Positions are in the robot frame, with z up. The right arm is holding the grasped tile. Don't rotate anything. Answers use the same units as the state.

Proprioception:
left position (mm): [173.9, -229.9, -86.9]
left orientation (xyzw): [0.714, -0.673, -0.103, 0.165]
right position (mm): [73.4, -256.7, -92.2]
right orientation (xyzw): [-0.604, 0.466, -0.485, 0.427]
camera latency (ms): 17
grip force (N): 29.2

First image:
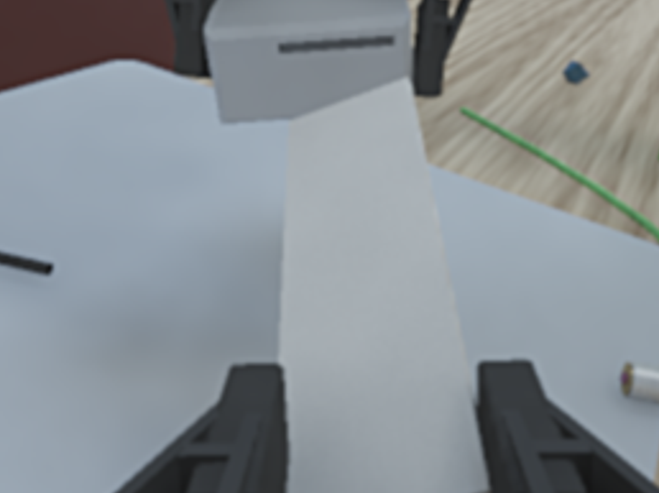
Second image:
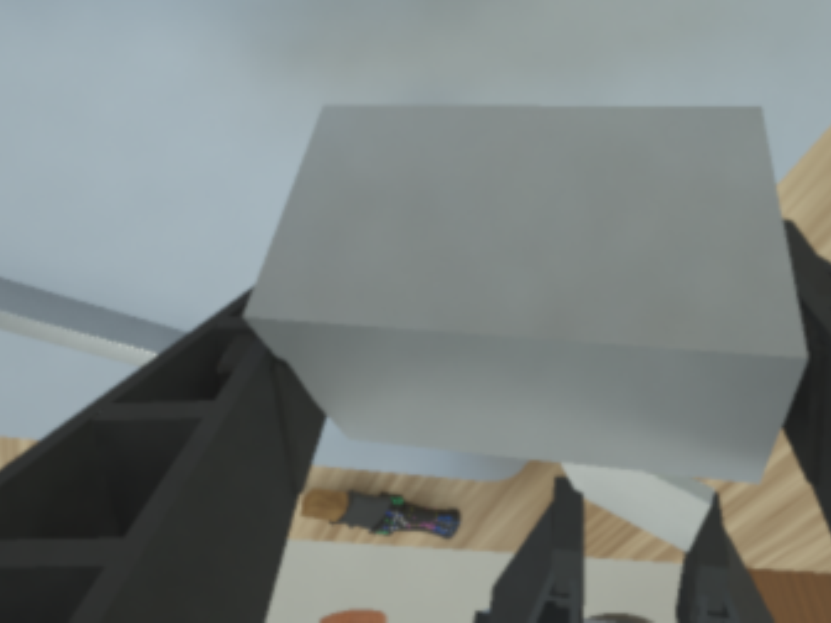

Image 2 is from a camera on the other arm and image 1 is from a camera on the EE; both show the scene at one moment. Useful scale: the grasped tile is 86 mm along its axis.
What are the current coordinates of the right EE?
[73.4, -256.7, -92.2]
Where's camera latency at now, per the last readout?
17 ms
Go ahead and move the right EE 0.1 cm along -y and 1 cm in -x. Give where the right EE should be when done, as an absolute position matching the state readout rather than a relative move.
[63.4, -257.7, -92.2]
